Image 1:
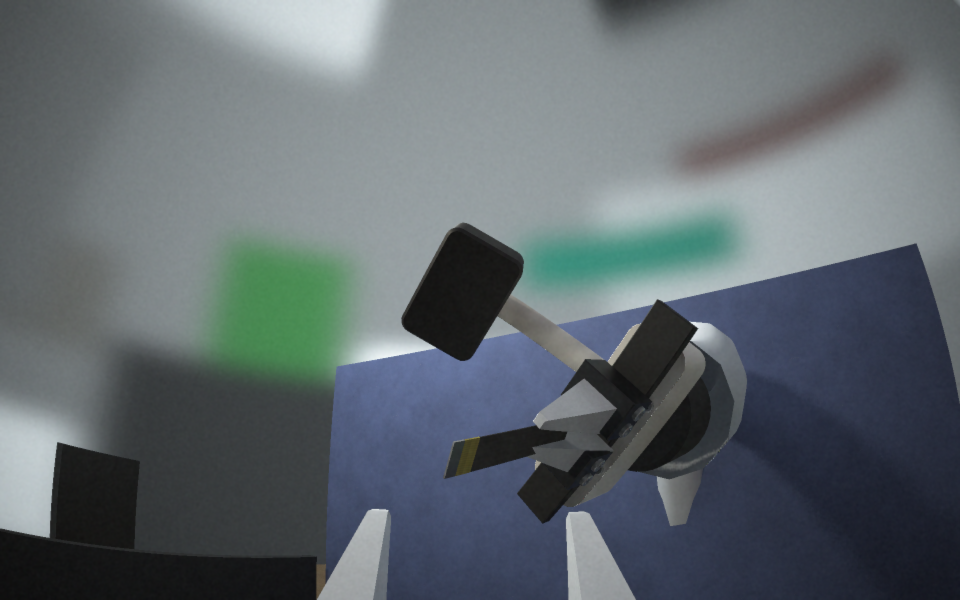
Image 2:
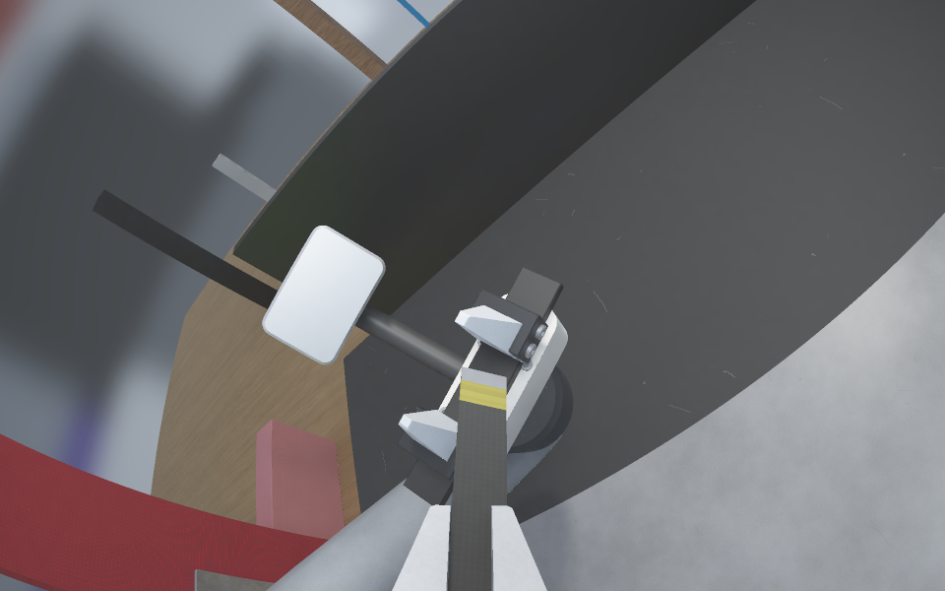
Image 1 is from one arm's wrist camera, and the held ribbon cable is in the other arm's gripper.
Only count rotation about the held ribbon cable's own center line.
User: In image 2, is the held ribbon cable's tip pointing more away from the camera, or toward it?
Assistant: away
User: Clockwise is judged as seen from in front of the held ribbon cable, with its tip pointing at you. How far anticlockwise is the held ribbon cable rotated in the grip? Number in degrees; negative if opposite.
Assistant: 18
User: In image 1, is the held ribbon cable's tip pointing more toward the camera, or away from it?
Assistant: toward
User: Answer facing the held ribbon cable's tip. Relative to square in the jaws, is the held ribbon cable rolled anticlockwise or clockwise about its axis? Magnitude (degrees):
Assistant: anticlockwise, 18 deg
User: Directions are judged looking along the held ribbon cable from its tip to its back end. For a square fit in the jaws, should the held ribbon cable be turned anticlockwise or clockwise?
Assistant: clockwise
